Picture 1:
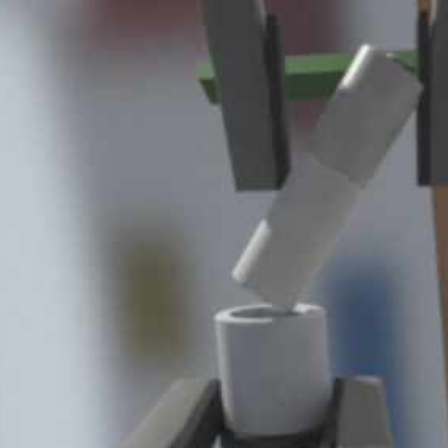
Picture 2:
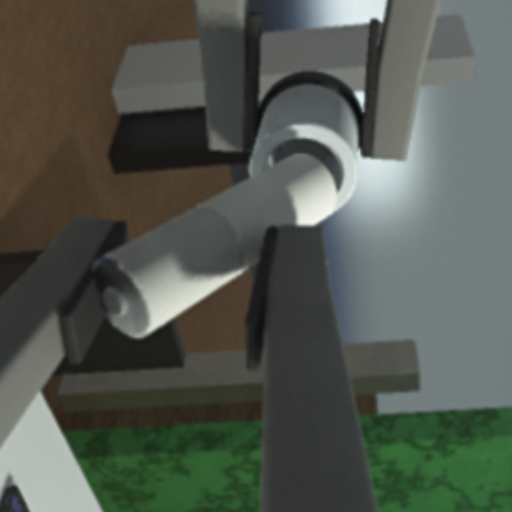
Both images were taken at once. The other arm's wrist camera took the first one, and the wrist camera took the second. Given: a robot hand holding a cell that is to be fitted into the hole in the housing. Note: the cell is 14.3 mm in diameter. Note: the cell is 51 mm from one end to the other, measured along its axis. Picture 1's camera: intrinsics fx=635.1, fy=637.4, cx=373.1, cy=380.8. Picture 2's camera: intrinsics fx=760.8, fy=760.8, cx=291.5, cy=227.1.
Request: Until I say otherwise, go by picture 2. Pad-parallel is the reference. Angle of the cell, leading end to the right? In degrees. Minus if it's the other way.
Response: 33.9
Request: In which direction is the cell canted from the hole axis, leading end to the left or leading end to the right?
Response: Right
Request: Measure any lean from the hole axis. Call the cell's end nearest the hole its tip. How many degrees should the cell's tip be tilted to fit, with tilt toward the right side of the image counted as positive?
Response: -33.5°
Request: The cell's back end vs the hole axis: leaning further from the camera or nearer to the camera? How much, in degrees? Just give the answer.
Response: Further, 4.6 deg
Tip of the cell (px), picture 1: [263, 292]
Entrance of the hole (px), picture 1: [270, 311]
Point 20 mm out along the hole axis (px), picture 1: [264, 211]
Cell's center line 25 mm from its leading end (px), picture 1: [326, 185]
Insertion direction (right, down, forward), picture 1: [0.02, 0.96, 0.26]
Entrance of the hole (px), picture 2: [302, 173]
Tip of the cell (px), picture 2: [309, 185]
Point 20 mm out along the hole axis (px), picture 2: [295, 220]
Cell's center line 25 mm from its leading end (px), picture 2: [225, 235]
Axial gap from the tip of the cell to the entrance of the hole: 3.9 mm
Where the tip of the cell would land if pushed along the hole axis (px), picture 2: [310, 177]
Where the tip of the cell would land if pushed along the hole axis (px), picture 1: [264, 311]
